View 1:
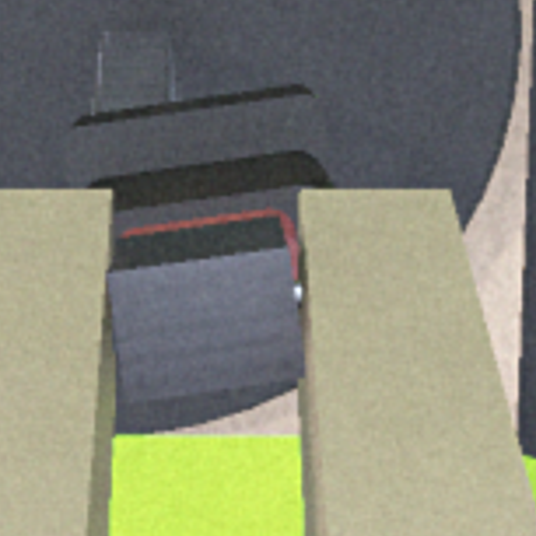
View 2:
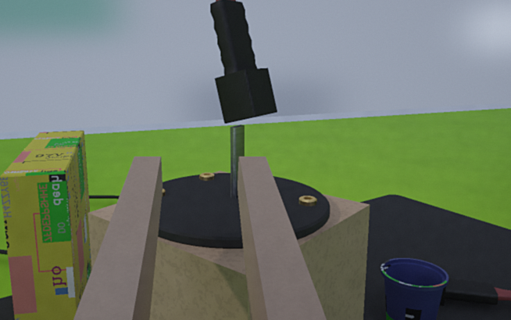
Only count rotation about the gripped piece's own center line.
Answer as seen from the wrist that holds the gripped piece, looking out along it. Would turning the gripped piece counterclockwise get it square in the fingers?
no
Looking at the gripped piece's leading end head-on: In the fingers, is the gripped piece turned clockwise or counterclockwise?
clockwise
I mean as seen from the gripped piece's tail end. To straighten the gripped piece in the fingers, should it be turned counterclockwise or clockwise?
clockwise
